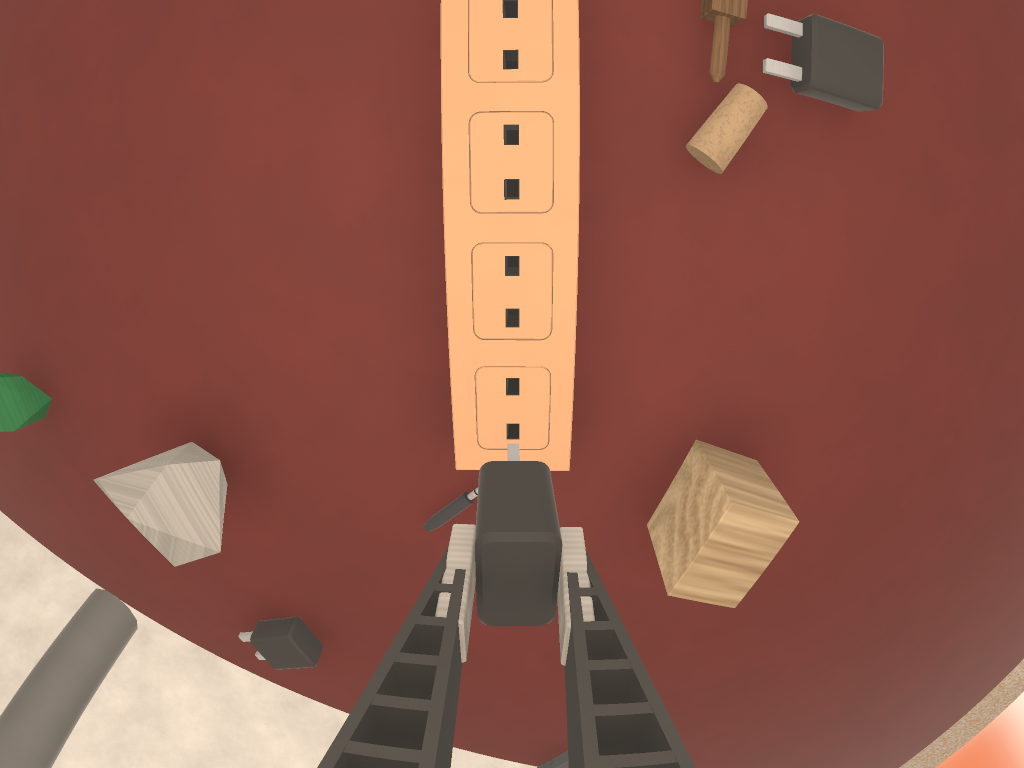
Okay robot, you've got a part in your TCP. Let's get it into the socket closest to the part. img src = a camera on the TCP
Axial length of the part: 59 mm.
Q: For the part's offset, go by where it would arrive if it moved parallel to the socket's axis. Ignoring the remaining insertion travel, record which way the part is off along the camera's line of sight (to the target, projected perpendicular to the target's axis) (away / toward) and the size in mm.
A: Away, 6 mm
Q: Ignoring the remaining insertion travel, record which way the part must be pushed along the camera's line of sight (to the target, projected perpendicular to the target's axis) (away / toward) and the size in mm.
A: Toward, 6 mm
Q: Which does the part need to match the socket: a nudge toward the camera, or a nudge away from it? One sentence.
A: It needs a nudge toward the camera.
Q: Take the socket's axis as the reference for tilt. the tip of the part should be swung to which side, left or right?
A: right
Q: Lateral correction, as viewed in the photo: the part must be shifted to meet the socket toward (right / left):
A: Left
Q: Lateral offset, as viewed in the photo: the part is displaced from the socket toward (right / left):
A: Right
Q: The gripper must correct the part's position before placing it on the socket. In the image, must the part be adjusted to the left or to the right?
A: To the left
